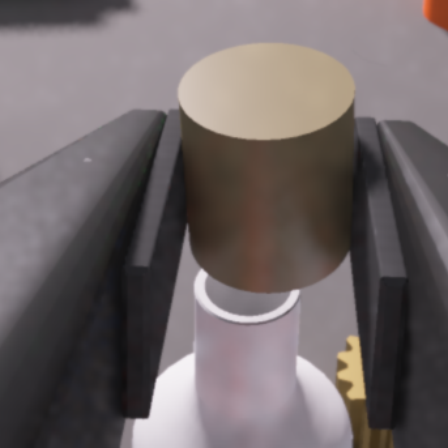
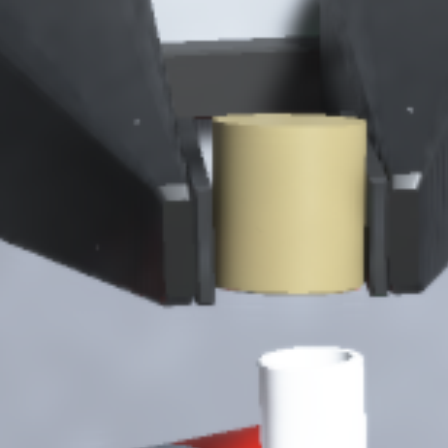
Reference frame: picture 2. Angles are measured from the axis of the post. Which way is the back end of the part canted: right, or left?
It's canted right.

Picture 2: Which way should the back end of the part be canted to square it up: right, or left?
It should be canted left.

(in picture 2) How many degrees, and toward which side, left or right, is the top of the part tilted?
3 degrees, right

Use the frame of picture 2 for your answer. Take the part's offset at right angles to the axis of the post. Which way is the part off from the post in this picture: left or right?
left

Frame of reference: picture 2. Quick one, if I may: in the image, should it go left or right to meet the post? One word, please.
right

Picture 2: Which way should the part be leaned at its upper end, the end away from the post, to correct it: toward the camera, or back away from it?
Toward the camera

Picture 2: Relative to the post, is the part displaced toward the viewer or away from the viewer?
Away from the viewer

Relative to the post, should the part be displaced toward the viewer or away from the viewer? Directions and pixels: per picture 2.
Toward the viewer
